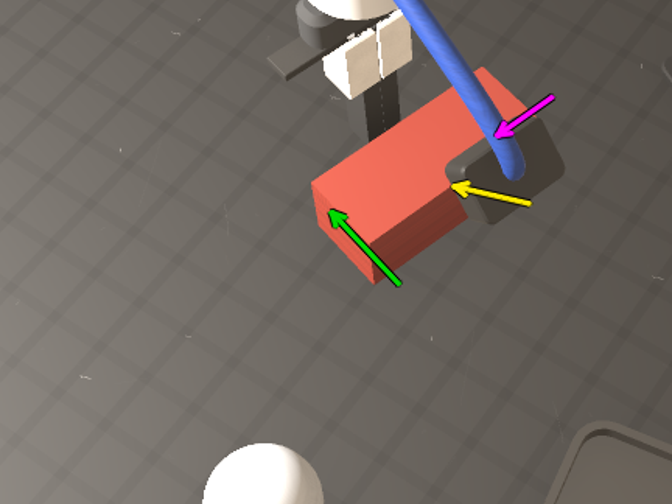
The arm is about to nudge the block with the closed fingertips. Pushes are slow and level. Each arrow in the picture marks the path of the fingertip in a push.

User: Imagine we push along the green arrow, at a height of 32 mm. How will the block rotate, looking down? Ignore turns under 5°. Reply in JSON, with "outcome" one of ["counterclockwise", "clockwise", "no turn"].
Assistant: {"outcome": "clockwise"}
